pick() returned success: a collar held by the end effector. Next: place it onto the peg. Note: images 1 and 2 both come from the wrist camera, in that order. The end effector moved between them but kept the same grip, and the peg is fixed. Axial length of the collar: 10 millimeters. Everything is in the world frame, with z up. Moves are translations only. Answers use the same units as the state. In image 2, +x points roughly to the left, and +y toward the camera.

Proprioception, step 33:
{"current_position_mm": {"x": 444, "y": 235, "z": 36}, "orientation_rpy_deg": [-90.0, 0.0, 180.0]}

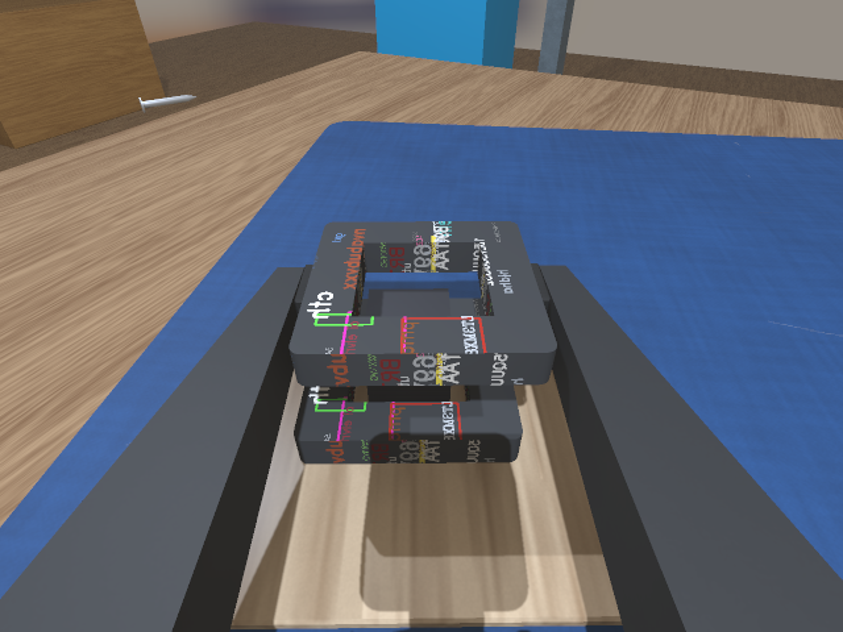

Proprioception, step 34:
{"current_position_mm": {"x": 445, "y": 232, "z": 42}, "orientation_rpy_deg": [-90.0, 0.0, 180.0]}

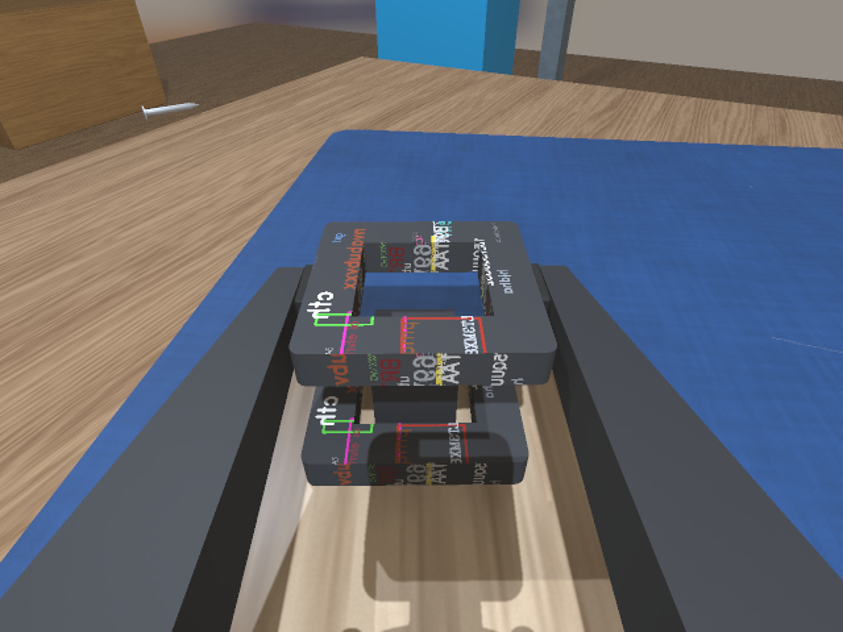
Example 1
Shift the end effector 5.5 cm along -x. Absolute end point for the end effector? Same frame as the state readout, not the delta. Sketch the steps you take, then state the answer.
Now at {"x": 445, "y": 232, "z": 42}
Move by {"x": -55, "y": 0, "z": 0}
x: 445 - 55 = 390
y: 232 + 0 = 232
z: 42 + 0 = 42
Final answer: {"x": 390, "y": 232, "z": 42}
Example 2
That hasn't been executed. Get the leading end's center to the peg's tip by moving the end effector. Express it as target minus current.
{"x": 2, "y": 4, "z": -7}
